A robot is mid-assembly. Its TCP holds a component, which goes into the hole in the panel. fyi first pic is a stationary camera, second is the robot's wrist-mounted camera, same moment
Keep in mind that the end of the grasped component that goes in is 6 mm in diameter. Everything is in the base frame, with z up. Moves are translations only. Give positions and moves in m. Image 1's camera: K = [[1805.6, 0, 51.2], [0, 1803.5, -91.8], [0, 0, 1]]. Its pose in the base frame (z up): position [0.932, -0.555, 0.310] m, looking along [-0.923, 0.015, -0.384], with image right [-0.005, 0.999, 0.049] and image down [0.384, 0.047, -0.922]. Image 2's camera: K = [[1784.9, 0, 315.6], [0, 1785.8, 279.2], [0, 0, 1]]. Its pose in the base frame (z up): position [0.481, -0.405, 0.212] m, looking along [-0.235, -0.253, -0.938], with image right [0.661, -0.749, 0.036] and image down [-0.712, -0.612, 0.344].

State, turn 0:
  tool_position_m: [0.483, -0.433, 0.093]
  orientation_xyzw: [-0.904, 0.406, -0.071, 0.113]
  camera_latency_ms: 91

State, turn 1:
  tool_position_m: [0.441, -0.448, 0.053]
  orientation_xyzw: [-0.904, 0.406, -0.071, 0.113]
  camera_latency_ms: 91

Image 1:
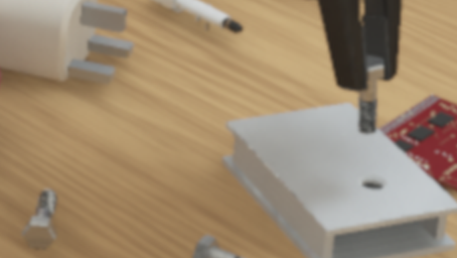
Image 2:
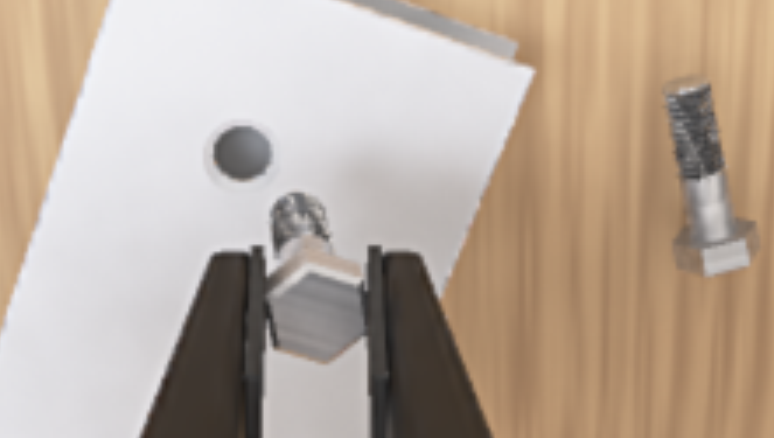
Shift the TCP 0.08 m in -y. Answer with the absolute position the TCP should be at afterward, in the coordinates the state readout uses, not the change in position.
[0.441, -0.528, 0.053]

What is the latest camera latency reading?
91 ms

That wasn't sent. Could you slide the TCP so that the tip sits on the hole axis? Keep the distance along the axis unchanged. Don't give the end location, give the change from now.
[-0.003, 0.005, 0.000]
